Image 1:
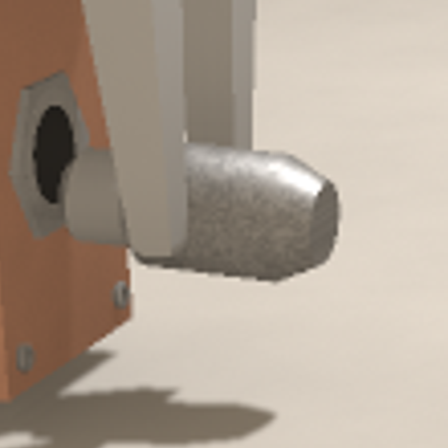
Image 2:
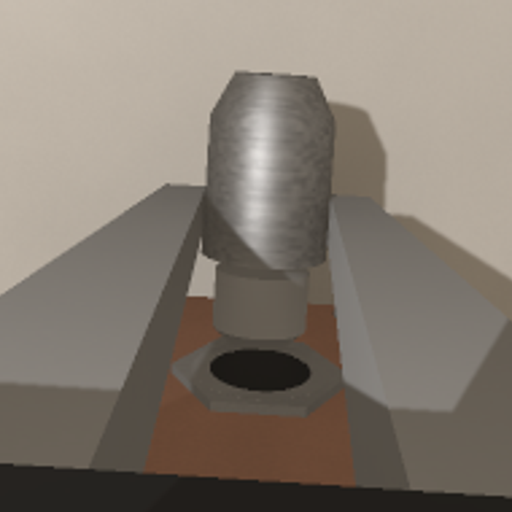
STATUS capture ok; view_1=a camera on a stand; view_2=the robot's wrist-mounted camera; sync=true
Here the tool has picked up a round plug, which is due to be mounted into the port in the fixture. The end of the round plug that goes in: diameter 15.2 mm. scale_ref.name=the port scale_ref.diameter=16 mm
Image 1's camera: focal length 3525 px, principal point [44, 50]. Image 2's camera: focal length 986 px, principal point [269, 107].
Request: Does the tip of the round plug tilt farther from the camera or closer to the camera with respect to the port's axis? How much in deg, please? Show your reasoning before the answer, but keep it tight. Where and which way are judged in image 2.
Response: Tip at [257, 339]
30 mm back along its center line: [270, 157]
If it were straight, that would be at [269, 159]
The difference has a component of 3.7 px farther from the camera
At about 1.29 px/mm, that's 3.7 / 1.29 = 2.9 mm
Its rear end leans asin(2.9 / 30) = 6° that way, so its tip points closer to the camera
Answer: closer, 6 deg

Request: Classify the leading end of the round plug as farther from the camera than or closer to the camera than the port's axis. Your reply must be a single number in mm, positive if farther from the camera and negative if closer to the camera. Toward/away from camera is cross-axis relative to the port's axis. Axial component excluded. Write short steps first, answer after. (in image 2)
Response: Image 2: tip at [257, 339], port at [260, 369]
Image 1: tip at [72, 192], port at [54, 154]
Let g be the gap along the axis, d the offset away from image 2's camera, and s the offset to the right in image 2
s ≈ -0.7 mm
In image 2 it looks 4.7 mm out along the axis: 0.91 g + 0.4 d = 4.7
In image 1 it looks 6.1 mm across the axis (down is positive): 0.97 d + 0.23 s = 6.1
Solving: g = 2.3 mm, d = 6.5 mm
Answer: +6.5
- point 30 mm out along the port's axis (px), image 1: [227, 156]
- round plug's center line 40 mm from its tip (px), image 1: [304, 220]
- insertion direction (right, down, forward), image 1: [-0.90, 0.00, 0.43]
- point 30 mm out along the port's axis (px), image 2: [272, 183]
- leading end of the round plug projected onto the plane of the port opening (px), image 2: [257, 352]
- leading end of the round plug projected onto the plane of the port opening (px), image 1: [59, 192]
